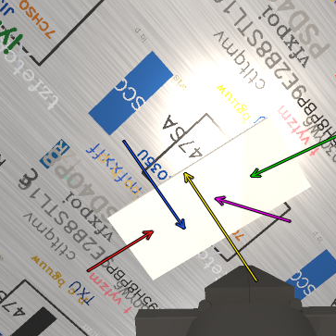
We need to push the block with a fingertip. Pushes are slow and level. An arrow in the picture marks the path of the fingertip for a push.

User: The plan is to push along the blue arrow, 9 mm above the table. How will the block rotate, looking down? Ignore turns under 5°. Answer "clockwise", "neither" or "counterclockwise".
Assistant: counterclockwise
